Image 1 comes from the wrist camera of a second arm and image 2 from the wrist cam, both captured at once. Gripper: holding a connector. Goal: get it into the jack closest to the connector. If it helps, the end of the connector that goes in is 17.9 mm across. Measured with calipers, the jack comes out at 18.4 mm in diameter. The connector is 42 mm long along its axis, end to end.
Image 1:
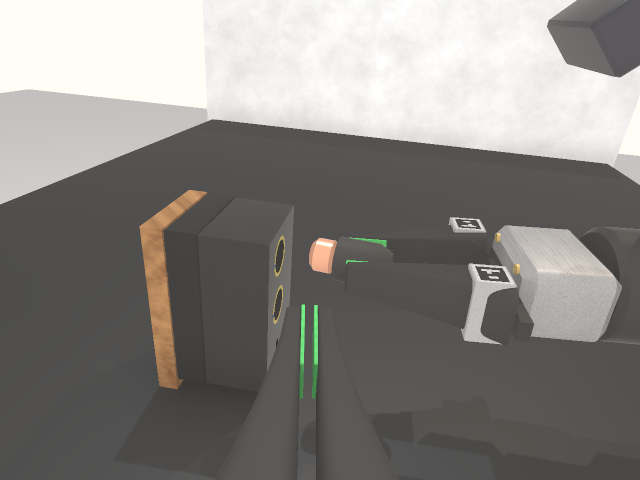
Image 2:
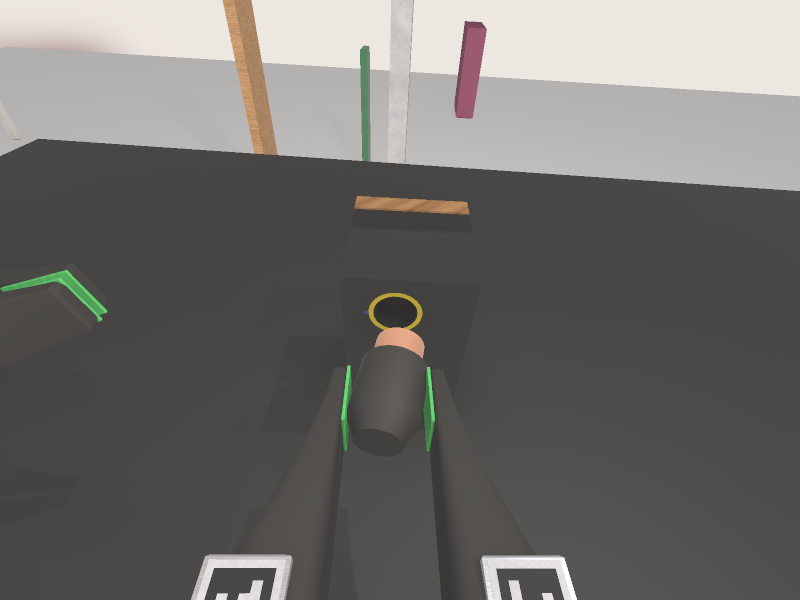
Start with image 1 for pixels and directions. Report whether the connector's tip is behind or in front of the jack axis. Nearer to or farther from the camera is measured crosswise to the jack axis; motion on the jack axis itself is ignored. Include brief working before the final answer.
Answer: Image 1: tip at [312, 253], jack at [279, 256]
Image 2: tip at [401, 339], jack at [395, 313]
Let g be the gap along the axis, d the offset away from image 1's camera, and s the offset downward in image 1
s ≈ -4.0 mm
In image 1 it looks 17.2 mm out along the axis: 0.98 g + 0.2 d = 17.2
In image 2 it looks 2.9 mm across the axis (right is positive): 0.88 d - 0.48 s = 2.9
Solving: g = 17.3 mm, d = 1.1 mm
Answer: behind

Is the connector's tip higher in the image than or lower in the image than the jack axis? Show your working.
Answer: Tip at [312, 253], jack at [279, 256]
Gap along the axis ≈ 17.3 mm
Pushed straight in, it lands at [281, 248]
Its miss has a component of 7.4 px toward the top of the picture
Scale that way ≈ 1.85 px/mm
Offset = 7.4 / 1.85 = 4.0 mm
Answer: higher

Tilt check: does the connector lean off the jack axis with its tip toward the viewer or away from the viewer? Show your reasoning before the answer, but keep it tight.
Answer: If it were straight, the connector would be seen about 83° from end-on
It's seen about 75° from end-on
Its tail end leans 83 - 75 = 8° toward the viewer, so its tip points away from the viewer
Answer: away

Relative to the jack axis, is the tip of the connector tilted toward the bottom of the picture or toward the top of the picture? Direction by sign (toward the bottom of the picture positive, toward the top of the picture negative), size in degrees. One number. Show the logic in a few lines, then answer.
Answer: Tip at [312, 253]
10 mm back along its center line: [330, 256]
If it were straight, that would be at [330, 255]
The difference has a component of 1.1 px toward the bottom of the picture
At about 1.87 px/mm, that's 1.1 / 1.87 = 0.6 mm
Its tail end leans asin(0.6 / 10) = 3° that way, so its tip points toward the top of the picture
Answer: -3
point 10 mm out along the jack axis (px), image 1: [297, 258]
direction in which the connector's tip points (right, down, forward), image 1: [-0.95, -0.18, 0.24]
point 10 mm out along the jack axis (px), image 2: [394, 330]
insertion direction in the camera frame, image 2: [0.03, -0.67, 0.74]
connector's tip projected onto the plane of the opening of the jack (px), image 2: [402, 308]

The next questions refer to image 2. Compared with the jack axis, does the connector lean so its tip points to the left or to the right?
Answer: right

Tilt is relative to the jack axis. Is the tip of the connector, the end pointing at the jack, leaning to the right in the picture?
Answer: Yes

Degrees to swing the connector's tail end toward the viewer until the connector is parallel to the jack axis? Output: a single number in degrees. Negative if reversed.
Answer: -1

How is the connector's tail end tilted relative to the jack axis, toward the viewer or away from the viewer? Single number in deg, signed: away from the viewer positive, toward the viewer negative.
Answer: -1
